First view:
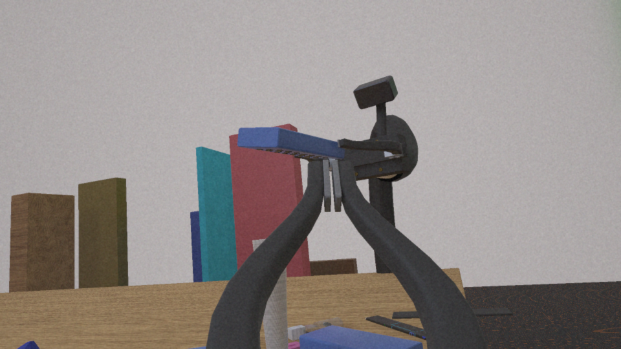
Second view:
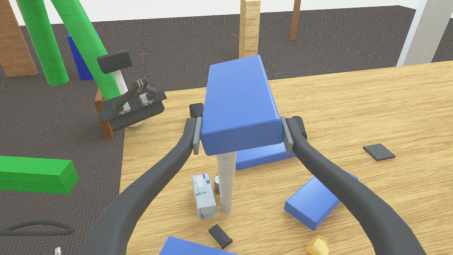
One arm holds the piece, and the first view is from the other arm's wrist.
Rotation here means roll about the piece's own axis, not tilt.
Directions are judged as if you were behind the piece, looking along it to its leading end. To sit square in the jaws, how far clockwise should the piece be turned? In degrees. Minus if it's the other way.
13

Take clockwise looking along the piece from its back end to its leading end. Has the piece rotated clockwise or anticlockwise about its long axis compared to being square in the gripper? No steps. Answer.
Anticlockwise

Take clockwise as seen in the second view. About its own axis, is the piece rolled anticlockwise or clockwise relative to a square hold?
Anticlockwise

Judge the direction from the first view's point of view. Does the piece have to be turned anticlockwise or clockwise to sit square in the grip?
Anticlockwise
